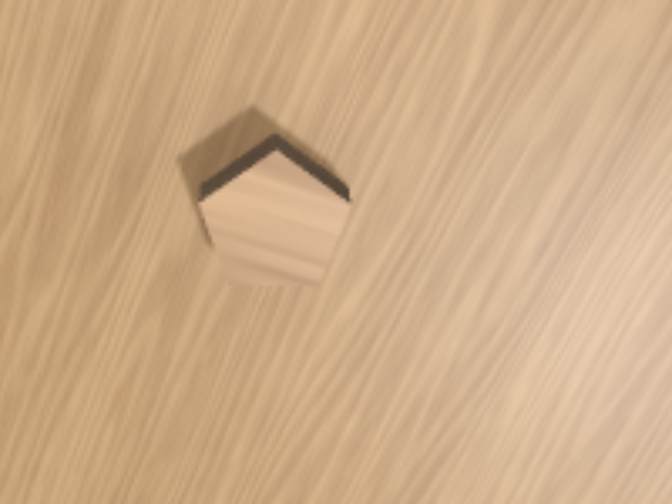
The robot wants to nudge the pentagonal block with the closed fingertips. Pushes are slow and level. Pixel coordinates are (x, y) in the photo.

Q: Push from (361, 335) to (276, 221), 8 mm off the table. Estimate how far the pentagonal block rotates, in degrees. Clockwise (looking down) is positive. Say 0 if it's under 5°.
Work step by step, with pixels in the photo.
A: In the photo, it goes mostly up.
The center of mass is at (274, 217).
The push's line passes through the center of mass.
Pushing up, through the center of mass, slides it with almost no turn.
Answer: 0
